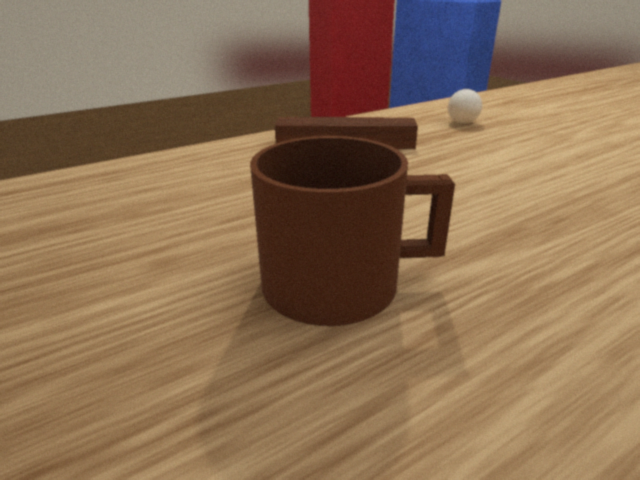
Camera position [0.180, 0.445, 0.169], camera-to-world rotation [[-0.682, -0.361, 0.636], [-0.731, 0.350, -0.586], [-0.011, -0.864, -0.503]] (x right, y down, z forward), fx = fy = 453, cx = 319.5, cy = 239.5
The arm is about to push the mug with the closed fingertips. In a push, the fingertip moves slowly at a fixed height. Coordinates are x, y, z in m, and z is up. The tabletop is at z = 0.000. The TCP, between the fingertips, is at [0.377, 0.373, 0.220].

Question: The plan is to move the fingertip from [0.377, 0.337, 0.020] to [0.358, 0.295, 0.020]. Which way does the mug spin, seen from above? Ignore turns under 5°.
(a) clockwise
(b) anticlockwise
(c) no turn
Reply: c
